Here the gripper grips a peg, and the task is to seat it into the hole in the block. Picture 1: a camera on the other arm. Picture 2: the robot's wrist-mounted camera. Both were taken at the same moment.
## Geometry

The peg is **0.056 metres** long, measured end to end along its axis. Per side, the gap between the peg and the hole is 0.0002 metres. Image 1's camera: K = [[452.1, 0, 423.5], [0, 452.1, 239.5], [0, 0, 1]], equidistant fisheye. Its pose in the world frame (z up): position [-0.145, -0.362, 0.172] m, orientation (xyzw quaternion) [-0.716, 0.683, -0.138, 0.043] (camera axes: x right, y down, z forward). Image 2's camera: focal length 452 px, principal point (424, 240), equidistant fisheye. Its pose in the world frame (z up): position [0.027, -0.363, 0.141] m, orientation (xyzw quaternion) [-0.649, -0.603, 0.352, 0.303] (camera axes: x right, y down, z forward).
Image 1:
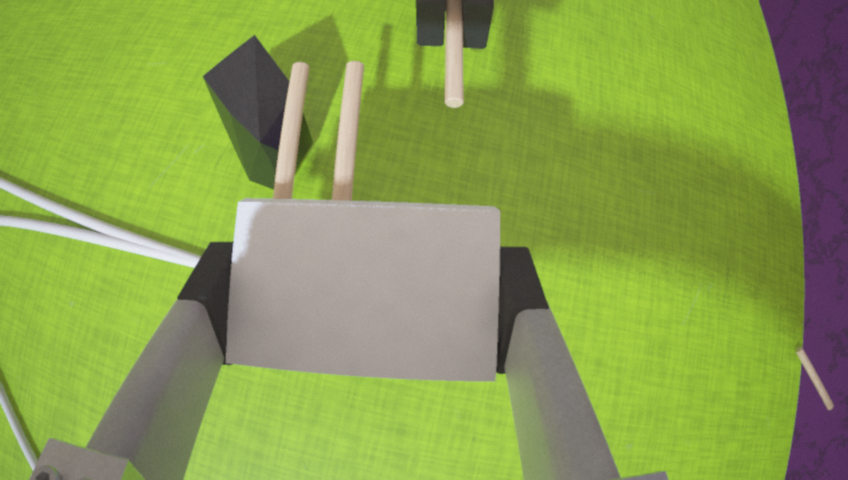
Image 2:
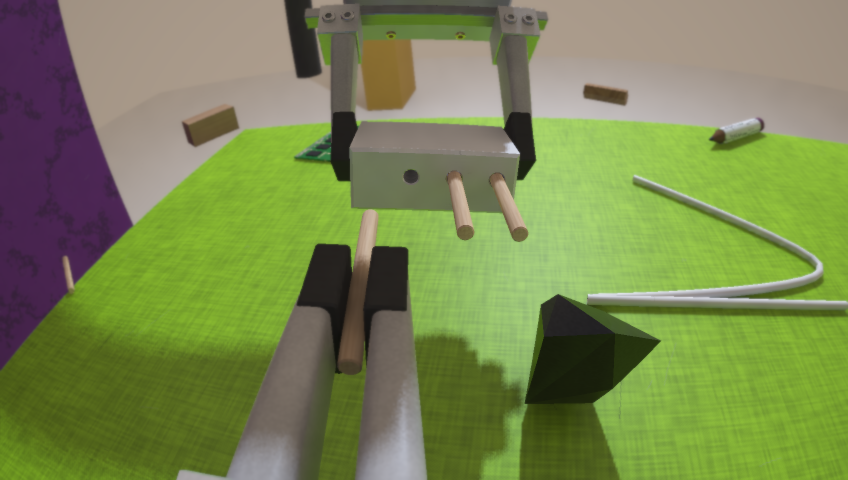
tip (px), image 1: (454, 103)
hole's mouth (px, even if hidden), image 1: (403, 211)
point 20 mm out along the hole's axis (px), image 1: (408, 132)
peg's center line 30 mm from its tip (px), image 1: (454, 16)
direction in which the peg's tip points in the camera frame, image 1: [-0.03, 0.97, -0.23]
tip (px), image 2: (370, 216)
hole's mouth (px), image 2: (410, 177)
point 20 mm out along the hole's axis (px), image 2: (410, 201)
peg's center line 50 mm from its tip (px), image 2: (352, 344)
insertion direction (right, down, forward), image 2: [-0.02, -0.49, 0.87]
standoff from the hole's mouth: 29.1 mm
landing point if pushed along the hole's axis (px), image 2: (378, 178)
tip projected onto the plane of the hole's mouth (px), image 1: (451, 214)
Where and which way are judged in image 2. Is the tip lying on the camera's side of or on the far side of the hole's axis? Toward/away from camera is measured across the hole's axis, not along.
far side
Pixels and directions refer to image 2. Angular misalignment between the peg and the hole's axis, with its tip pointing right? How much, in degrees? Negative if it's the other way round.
-1
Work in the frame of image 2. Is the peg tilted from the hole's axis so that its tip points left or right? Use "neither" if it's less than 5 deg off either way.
neither
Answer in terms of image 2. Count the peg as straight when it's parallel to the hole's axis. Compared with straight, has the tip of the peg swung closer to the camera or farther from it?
closer
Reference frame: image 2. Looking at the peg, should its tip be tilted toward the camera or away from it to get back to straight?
away
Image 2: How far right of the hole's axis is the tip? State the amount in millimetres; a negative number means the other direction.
-11.1
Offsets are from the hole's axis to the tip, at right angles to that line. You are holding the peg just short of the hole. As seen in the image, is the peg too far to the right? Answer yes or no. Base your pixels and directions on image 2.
No
